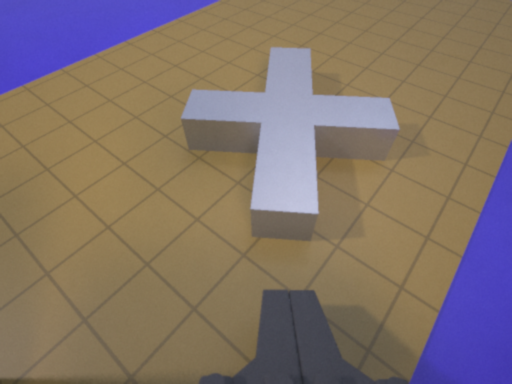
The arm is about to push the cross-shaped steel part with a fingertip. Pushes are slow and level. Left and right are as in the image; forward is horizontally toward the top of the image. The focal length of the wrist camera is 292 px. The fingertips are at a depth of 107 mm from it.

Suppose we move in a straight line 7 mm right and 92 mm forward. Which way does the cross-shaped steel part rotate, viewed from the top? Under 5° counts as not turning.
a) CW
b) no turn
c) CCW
b

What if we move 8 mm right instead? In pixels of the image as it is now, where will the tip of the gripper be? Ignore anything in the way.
(310, 311)
